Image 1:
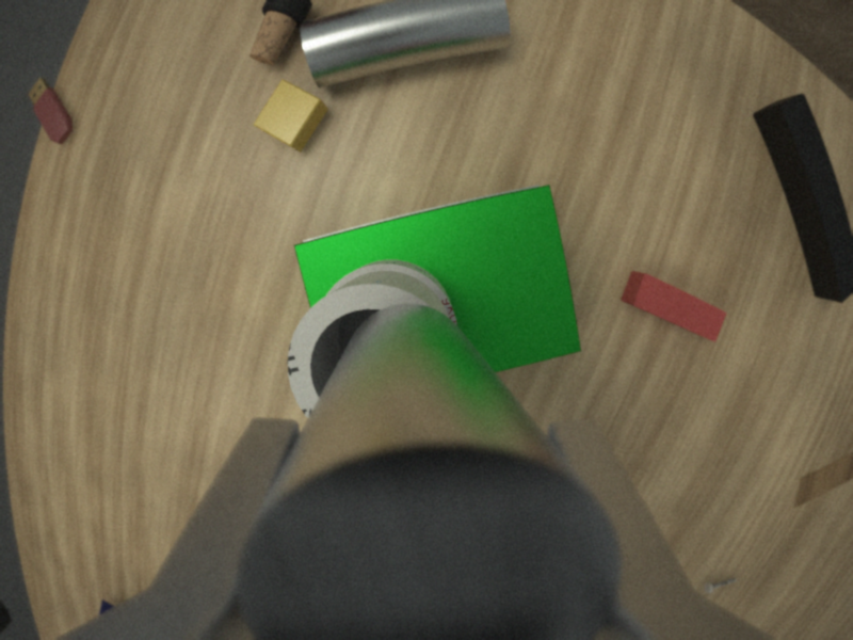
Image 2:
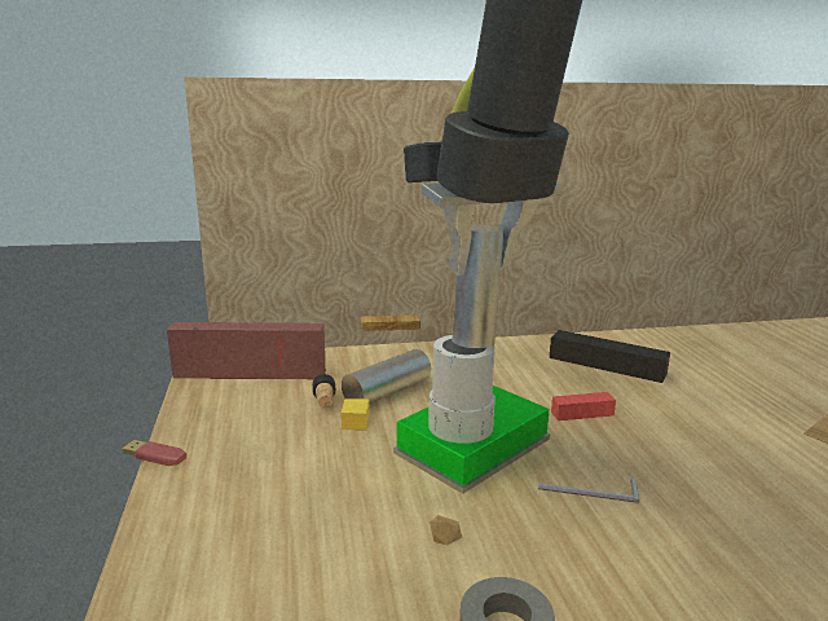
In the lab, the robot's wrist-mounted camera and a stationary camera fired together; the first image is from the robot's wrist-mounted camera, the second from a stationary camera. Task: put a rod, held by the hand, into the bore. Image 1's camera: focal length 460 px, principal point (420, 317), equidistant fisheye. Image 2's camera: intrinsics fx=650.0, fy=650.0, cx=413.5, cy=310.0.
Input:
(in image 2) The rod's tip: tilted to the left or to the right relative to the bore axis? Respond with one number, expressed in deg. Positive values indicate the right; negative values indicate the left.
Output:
-1
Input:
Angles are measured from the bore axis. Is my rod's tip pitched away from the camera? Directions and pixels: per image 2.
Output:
No.
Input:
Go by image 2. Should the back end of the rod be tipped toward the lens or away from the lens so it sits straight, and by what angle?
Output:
Toward the lens, 4°
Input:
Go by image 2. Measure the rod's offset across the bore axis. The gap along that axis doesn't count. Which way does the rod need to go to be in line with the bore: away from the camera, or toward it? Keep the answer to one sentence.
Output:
It needs to go toward the camera.
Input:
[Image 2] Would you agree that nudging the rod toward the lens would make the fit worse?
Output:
No
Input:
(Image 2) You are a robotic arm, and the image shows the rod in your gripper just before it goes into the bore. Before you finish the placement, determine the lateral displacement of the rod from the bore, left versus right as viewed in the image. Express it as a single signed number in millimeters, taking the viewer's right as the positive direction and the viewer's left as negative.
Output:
+6 mm
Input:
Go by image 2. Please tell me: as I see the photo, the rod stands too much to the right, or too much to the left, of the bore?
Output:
Too much to the right
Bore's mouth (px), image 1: (372, 371)
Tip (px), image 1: (408, 366)
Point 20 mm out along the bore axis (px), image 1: (360, 403)
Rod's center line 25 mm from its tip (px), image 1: (411, 402)
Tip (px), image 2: (473, 341)
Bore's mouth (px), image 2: (464, 345)
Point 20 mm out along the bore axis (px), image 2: (465, 317)
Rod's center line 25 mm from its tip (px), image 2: (475, 304)
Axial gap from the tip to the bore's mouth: 1 mm
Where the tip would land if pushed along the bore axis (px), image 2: (473, 342)
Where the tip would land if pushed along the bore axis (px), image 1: (408, 365)
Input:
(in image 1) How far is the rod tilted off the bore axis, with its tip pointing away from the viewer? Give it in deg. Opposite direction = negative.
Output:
3
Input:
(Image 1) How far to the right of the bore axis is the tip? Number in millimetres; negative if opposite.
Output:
8
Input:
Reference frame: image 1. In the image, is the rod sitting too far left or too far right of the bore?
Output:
Right
